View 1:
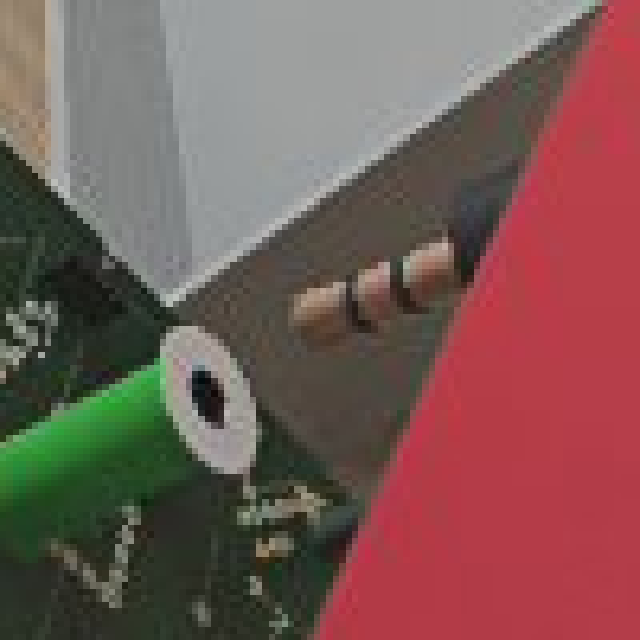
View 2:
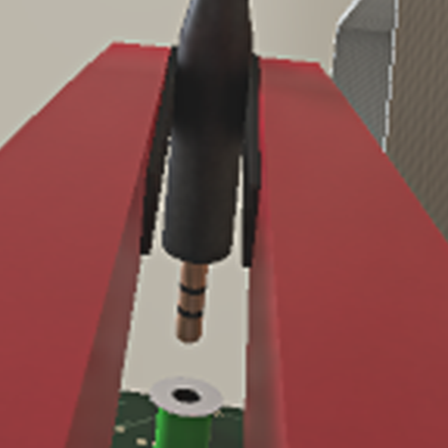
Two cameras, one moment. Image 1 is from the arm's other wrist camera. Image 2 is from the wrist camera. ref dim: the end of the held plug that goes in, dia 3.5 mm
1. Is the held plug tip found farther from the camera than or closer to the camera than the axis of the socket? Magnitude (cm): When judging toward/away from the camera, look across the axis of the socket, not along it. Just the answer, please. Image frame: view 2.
farther, 0.1 cm

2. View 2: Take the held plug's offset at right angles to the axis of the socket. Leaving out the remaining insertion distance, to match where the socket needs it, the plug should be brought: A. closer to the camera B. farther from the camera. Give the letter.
A

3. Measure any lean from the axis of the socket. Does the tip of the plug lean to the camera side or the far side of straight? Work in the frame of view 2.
It leans to the far side, by 9°.

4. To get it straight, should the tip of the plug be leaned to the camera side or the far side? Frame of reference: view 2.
Lean it 9° to the camera side.

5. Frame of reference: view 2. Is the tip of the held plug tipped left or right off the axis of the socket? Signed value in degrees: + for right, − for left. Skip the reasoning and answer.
0

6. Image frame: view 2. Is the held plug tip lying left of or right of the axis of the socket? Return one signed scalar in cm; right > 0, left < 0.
-0.1

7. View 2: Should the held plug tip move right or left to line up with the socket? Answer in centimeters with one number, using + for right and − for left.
+0.1
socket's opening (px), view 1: (208, 398)
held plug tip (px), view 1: (304, 326)
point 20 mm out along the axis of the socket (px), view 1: (482, 256)
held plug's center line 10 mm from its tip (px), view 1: (437, 273)
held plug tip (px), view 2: (187, 338)
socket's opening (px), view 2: (186, 396)
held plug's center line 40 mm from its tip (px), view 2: (214, 57)
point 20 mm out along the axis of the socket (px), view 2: (200, 251)
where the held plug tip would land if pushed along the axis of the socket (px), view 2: (182, 390)
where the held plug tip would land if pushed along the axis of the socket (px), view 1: (206, 377)
